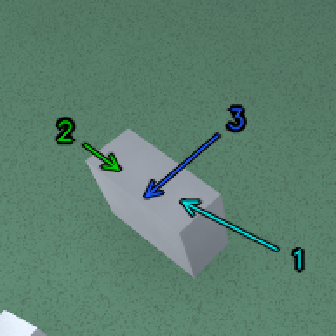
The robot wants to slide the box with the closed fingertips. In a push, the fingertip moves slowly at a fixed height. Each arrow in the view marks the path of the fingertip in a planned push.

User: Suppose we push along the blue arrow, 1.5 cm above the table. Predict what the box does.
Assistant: It slides, and turns counterclockwise by about 45° (seen from above).
